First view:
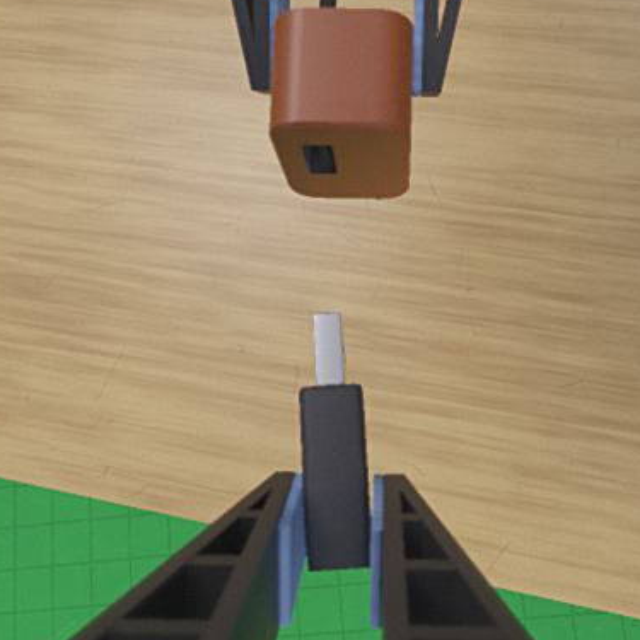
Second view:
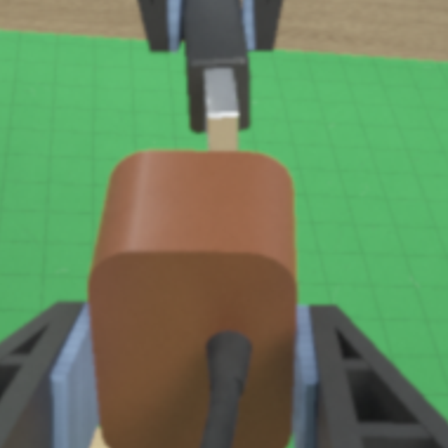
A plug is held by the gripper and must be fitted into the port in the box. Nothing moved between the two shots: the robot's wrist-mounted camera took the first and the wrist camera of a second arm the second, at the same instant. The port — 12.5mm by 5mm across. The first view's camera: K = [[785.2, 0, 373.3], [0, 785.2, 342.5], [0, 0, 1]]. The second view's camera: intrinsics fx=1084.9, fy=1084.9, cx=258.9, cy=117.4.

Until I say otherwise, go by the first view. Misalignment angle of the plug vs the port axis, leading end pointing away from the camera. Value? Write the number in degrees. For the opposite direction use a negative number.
5
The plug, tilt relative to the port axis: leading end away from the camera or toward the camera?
away
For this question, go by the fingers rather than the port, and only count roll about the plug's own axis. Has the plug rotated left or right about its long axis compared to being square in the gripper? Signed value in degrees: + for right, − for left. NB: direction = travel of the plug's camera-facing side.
0
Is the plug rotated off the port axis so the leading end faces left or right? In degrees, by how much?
left, 5°
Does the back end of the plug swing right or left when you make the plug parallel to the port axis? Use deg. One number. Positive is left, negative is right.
5
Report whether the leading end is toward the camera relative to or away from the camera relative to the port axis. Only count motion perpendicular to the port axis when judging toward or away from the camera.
away
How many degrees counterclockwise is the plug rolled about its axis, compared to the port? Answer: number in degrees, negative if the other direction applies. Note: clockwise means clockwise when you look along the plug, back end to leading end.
-1
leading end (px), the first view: (328, 322)
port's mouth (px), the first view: (320, 160)
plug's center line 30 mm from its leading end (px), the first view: (338, 503)
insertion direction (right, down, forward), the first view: [0.03, -0.99, 0.15]
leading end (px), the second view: (223, 146)
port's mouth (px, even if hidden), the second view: (233, 238)
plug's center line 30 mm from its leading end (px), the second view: (213, 36)
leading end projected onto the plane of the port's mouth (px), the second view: (217, 264)
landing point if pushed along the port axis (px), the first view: (334, 170)
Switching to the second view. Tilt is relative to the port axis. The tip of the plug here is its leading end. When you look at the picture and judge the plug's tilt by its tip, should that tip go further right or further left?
The tip should go further left.
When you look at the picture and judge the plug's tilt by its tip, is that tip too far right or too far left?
The tip is too far right.
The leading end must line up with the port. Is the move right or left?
right
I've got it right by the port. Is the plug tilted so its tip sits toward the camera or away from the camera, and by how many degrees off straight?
Tip away from the camera, 4°
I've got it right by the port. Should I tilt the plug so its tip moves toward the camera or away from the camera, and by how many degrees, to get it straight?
Tip toward the camera, 4°
